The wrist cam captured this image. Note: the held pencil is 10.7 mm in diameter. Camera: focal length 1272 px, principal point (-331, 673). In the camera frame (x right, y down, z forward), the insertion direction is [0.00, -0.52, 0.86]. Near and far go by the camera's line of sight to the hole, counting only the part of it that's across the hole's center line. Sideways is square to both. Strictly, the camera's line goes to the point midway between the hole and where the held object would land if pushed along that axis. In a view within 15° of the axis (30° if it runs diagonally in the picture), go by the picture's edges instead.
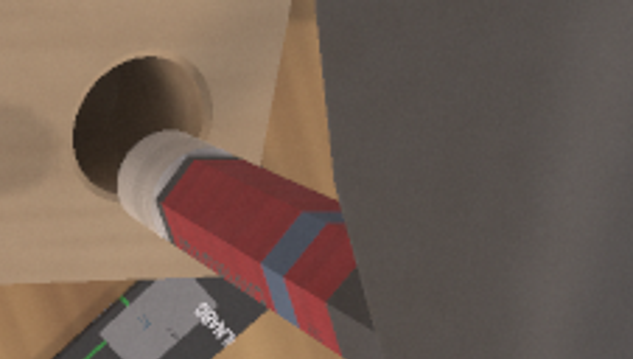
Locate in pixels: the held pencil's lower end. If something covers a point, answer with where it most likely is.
(158, 176)

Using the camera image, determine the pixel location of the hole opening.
(139, 128)

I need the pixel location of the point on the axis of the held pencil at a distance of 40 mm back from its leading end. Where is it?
(297, 252)

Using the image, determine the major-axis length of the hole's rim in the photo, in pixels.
148 px

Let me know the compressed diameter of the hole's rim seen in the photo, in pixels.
121 px

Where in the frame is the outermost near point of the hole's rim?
(85, 100)

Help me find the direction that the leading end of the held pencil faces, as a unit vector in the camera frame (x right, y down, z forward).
[0.00, -0.52, 0.86]

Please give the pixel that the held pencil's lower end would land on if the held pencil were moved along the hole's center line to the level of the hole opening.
(141, 166)

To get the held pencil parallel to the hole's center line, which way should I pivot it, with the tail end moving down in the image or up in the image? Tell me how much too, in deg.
0 degrees

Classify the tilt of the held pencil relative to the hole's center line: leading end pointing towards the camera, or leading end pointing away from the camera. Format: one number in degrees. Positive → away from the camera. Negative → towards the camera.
0

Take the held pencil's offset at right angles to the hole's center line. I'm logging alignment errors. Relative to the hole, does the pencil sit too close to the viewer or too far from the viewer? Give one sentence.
It sits too far from the viewer.

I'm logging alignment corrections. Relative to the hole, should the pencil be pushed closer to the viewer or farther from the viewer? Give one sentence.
It should be pushed closer to the viewer.
